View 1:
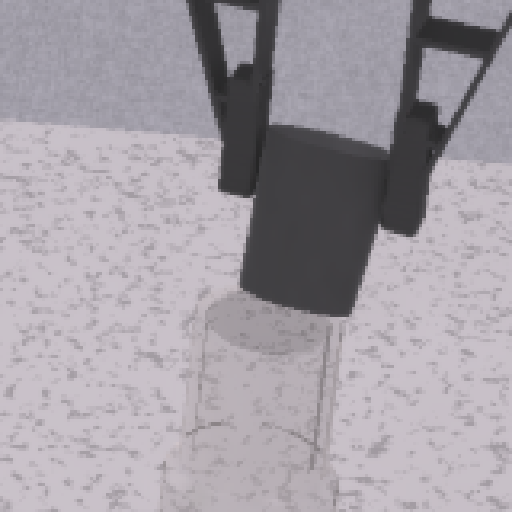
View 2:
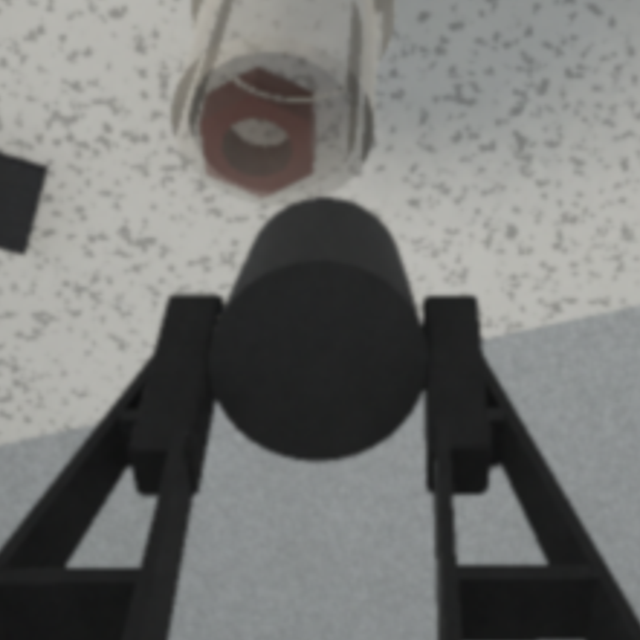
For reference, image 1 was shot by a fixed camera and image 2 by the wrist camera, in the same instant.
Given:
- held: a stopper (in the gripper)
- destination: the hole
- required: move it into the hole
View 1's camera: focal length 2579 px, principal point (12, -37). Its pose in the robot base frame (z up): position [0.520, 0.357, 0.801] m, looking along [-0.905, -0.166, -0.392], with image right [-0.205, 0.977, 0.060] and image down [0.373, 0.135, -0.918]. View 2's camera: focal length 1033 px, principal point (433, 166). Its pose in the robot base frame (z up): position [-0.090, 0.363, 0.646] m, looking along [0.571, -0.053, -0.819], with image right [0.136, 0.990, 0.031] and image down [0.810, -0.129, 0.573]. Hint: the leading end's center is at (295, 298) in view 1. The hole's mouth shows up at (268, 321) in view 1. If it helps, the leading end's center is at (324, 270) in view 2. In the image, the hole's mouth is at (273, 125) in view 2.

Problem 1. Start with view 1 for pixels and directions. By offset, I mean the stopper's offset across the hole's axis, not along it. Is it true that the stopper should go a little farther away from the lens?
Yes

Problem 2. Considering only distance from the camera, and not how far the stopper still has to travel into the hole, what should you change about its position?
Move it farther from the camera

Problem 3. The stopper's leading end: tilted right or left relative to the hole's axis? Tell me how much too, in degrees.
7° left

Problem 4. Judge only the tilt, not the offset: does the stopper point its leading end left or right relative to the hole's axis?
Left

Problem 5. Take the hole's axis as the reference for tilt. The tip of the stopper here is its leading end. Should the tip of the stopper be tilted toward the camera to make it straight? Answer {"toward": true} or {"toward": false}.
{"toward": false}

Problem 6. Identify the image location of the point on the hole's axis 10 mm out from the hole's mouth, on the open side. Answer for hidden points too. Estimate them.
(273, 283)

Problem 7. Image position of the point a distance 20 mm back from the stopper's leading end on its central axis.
(316, 211)

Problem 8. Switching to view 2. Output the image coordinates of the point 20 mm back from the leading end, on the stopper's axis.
(322, 317)

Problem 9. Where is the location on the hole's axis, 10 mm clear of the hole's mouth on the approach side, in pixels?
(267, 158)

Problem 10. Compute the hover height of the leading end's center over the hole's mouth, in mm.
18

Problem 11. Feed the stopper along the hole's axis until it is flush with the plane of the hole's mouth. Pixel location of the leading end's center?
(330, 206)

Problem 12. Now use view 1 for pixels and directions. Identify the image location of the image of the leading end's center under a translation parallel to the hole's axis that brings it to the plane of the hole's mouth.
(287, 367)

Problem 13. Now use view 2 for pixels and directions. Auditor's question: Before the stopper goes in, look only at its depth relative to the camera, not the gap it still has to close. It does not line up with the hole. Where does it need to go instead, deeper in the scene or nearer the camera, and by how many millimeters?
Nearer the camera, 16 mm
